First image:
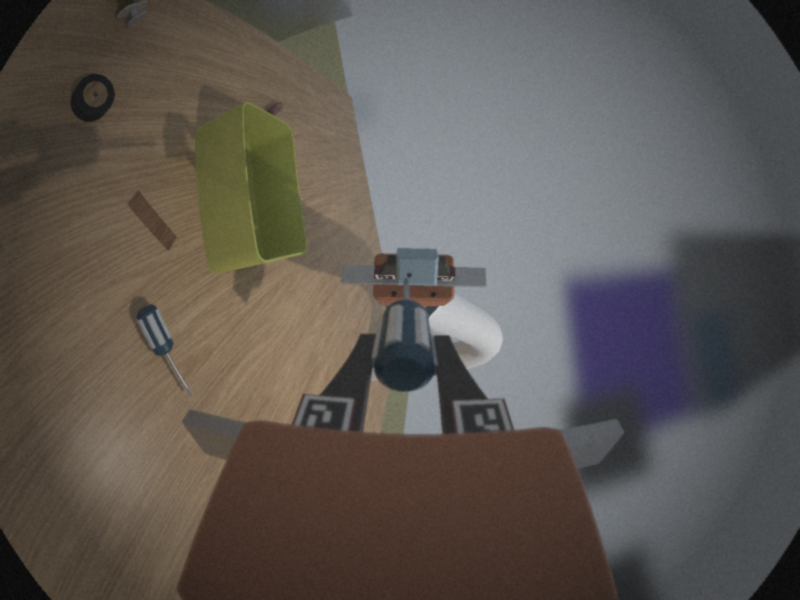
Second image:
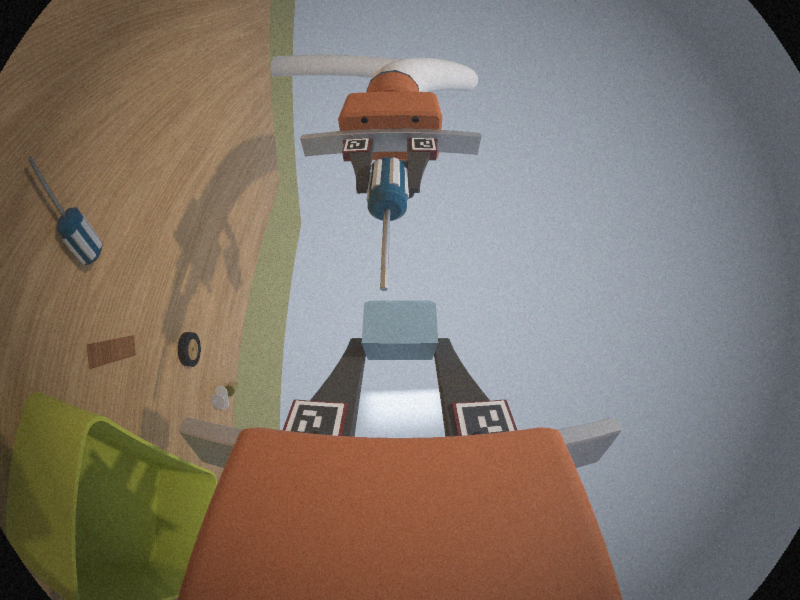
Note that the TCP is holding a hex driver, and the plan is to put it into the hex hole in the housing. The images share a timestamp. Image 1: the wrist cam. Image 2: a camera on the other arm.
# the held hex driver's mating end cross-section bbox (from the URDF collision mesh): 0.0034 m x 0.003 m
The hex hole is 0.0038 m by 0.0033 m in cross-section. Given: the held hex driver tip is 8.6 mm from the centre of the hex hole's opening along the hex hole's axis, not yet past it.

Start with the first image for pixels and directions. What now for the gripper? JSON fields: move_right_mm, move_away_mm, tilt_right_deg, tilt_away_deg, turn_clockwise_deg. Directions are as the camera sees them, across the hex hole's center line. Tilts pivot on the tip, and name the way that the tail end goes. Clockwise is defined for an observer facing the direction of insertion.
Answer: {"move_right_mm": 1.4, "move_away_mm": 0.4, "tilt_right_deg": 0, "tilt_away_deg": 3, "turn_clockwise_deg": -15}
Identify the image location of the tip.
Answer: (406,279)
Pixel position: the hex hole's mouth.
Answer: (408,275)
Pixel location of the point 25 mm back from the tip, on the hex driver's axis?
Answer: (406,296)
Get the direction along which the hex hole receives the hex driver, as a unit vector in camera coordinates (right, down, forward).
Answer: [0.03, -0.45, 0.89]
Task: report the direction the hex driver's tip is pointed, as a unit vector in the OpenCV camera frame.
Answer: [0.03, -0.41, 0.91]
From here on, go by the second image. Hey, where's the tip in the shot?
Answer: (383,289)
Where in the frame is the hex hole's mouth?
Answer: (386,307)
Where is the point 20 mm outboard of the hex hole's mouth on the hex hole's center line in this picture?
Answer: (387,266)
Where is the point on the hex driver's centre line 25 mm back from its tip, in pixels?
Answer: (385,244)
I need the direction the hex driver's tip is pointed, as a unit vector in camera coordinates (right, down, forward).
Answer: [0.00, 0.85, -0.52]
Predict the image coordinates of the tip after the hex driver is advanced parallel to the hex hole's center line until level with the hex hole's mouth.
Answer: (383,307)
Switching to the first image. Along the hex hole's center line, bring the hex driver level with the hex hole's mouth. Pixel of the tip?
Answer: (406,274)
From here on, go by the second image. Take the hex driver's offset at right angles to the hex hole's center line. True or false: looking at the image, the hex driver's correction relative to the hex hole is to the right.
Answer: True
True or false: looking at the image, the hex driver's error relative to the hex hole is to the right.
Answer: False
